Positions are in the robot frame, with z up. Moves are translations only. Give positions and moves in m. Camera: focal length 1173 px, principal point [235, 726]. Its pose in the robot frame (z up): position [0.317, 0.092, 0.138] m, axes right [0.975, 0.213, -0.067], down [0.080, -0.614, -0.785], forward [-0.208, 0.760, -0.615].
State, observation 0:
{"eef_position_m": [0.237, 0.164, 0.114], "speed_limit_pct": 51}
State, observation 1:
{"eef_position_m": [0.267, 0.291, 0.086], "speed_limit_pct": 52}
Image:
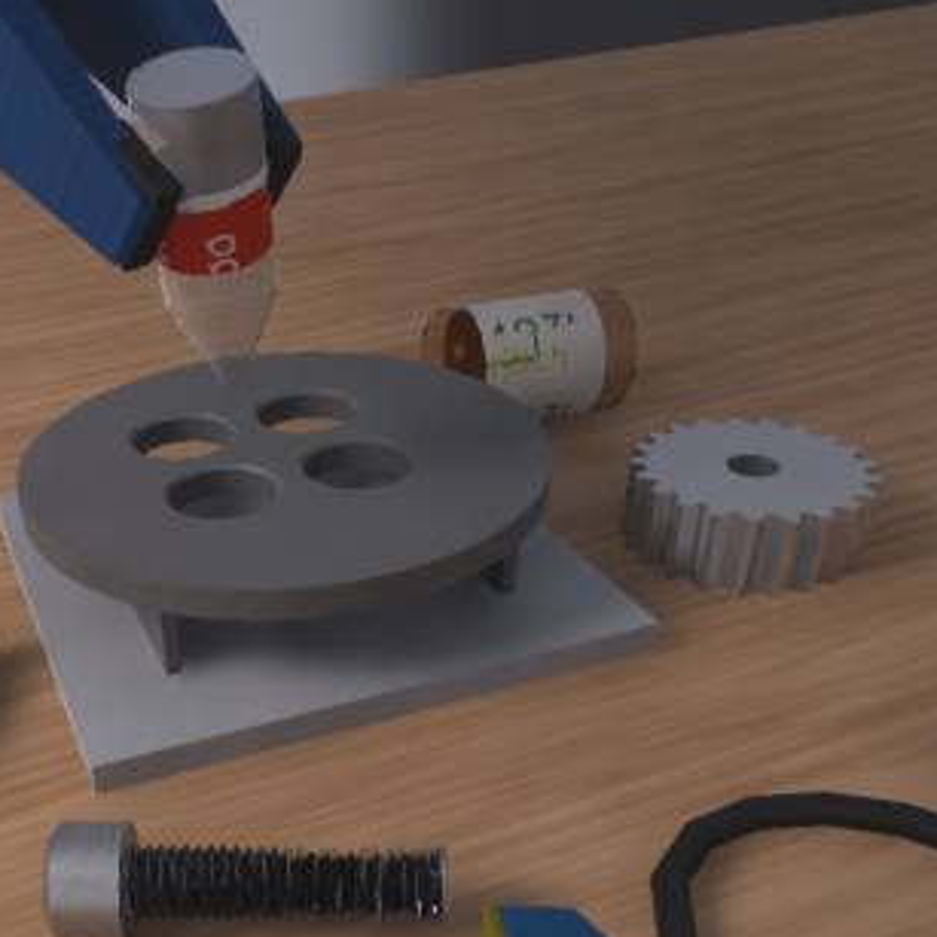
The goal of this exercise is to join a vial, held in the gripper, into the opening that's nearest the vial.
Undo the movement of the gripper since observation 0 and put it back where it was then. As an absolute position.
[0.237, 0.164, 0.114]
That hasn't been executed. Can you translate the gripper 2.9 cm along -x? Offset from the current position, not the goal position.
[-0.029, 0.000, 0.000]
